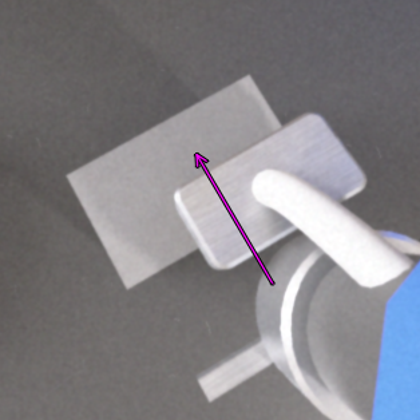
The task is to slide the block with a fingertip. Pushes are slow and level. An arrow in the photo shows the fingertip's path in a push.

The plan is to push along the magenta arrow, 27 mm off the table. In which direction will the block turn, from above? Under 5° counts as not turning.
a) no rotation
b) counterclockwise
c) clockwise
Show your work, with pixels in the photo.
The push goes from (272, 283) to (196, 154).
In the photo, it goes mostly up.
The center of mass is at (181, 185).
The push's line passes right of the center of mass.
Pushing up, right of the center of mass, turns it counterclockwise.
Answer: b
